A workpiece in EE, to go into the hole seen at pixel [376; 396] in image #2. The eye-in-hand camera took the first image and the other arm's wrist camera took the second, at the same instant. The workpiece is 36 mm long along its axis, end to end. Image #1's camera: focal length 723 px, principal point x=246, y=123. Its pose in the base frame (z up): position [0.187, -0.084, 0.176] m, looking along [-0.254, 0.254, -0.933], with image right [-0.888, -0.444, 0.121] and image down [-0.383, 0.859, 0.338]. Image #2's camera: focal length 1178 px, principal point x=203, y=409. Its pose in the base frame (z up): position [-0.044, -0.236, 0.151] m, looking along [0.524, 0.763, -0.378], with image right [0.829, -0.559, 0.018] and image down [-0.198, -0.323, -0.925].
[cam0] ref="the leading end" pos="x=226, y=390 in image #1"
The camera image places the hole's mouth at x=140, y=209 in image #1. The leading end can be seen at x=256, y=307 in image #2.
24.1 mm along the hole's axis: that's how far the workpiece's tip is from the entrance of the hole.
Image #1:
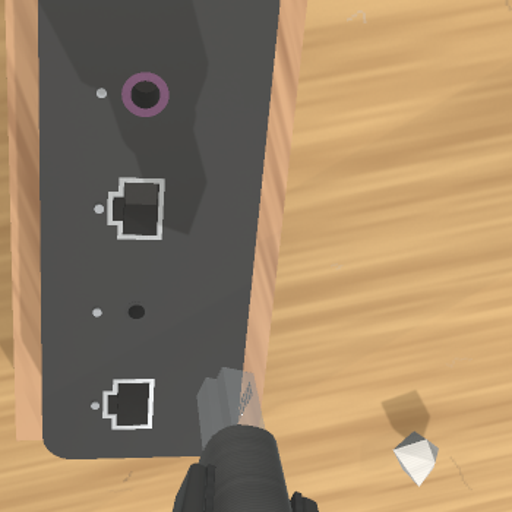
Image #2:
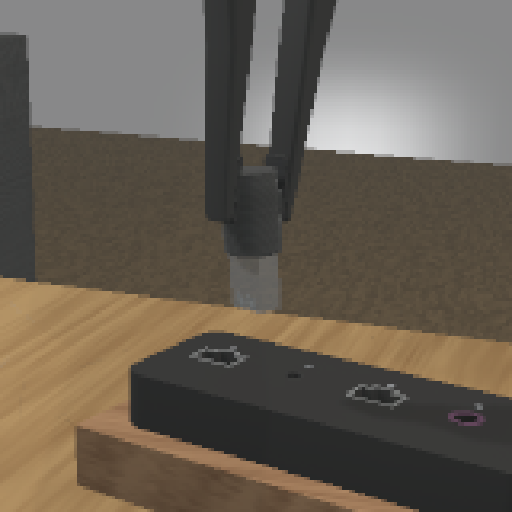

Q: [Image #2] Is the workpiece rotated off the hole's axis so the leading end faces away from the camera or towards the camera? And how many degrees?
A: Towards, 1°
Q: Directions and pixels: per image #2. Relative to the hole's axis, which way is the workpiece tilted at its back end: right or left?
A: Left
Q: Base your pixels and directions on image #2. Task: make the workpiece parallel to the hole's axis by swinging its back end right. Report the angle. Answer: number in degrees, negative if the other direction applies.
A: 5
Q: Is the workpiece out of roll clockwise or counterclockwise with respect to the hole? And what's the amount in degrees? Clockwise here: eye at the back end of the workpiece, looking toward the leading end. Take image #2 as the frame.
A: Clockwise, 17°
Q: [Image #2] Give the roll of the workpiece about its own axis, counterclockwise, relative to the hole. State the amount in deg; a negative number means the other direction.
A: -17
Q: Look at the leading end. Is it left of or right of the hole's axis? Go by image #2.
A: Left
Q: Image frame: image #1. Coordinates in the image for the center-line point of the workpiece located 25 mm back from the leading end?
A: x=245, y=502
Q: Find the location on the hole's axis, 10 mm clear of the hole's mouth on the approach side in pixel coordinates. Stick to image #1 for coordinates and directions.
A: x=140, y=231
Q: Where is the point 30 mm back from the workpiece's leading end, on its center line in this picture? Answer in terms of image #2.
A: x=249, y=193
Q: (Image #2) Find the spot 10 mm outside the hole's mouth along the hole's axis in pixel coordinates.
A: x=379, y=361
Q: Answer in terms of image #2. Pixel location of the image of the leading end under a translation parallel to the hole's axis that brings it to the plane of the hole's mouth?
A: x=253, y=393
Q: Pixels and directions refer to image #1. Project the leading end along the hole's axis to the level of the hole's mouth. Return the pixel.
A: x=216, y=319
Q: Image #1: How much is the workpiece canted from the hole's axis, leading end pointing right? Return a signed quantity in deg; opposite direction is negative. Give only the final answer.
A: -1
